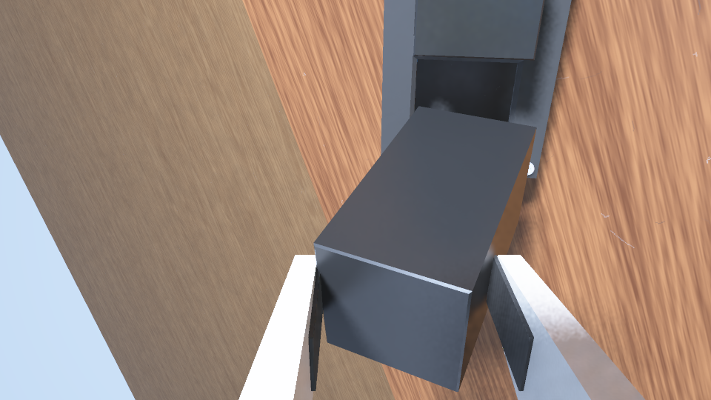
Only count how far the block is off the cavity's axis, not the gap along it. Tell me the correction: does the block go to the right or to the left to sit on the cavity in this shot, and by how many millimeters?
To the left, 2.5 millimeters

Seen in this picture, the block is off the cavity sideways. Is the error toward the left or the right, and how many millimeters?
Toward the right, 2.5 mm

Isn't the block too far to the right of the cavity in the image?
Yes

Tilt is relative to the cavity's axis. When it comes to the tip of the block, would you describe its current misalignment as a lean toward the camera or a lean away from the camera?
Toward

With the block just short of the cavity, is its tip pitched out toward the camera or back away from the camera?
Out toward the camera

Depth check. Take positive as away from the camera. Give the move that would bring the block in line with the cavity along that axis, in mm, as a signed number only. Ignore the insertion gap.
-4.7

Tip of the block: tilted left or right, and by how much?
Right by 17°

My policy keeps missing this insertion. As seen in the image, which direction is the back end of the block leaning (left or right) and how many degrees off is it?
Left, 17 degrees

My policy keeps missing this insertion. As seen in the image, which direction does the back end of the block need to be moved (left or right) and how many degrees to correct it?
Right, 17 degrees
